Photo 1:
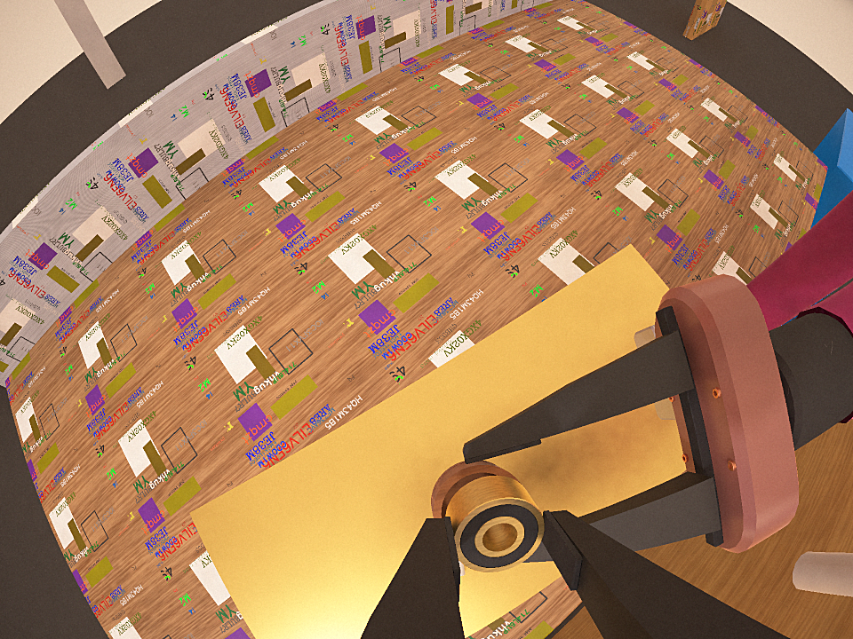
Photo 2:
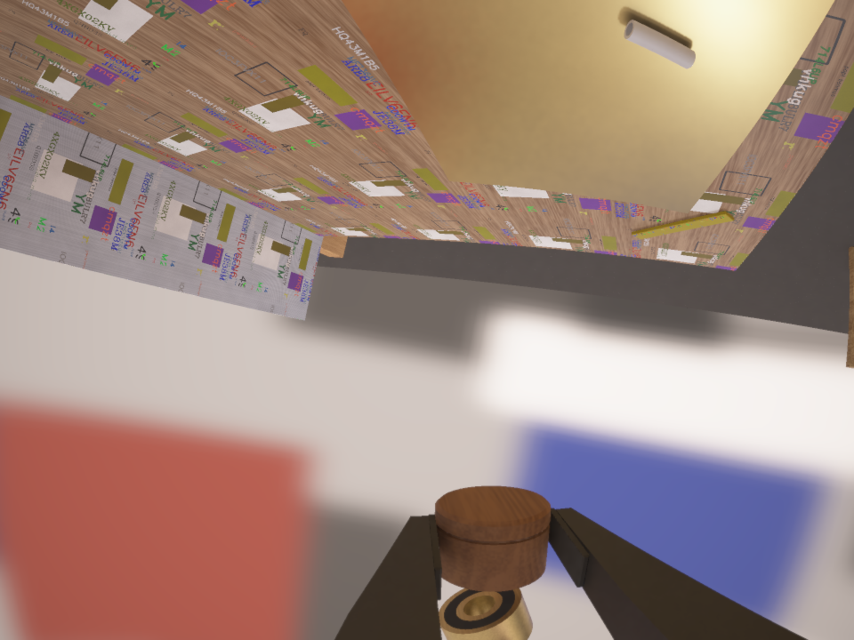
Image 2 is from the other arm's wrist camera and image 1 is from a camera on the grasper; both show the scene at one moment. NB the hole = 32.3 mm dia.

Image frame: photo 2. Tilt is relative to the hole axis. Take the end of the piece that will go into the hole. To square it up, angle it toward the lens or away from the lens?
Away from the lens
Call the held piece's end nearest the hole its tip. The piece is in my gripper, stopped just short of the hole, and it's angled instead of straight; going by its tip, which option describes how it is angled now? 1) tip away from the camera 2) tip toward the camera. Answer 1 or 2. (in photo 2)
2
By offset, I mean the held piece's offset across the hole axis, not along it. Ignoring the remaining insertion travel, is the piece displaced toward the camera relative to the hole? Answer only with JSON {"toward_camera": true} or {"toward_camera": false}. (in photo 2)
{"toward_camera": true}
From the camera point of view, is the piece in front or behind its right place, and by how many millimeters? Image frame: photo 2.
In front, 1.2 mm
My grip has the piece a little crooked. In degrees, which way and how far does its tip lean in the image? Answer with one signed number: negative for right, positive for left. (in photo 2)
20°
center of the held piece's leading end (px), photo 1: (488, 513)
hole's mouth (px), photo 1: (481, 511)
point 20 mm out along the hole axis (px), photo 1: (490, 523)
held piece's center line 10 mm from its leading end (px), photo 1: (495, 528)
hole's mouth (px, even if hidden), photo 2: (490, 563)
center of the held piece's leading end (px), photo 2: (479, 605)
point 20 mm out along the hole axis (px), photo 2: (487, 609)
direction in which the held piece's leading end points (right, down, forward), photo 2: [-0.35, -0.94, 0.05]
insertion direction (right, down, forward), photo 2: [0.01, -1.00, 0.08]
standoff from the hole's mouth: 17.4 mm
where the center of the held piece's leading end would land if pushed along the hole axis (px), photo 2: (481, 565)
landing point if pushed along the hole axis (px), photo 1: (481, 503)
